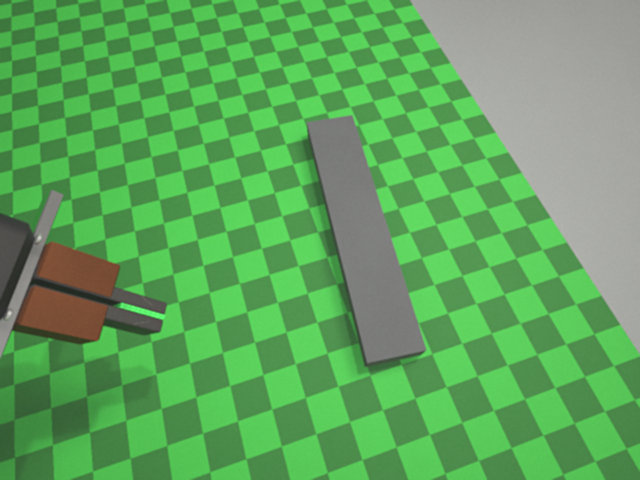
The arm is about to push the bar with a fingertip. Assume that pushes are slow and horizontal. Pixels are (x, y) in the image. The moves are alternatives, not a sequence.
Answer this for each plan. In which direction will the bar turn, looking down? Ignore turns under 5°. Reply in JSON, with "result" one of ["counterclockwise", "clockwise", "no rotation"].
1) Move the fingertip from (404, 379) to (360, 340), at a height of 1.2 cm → {"result": "clockwise"}
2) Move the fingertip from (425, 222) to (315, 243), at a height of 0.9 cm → {"result": "clockwise"}
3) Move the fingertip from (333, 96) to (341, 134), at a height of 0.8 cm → {"result": "no rotation"}
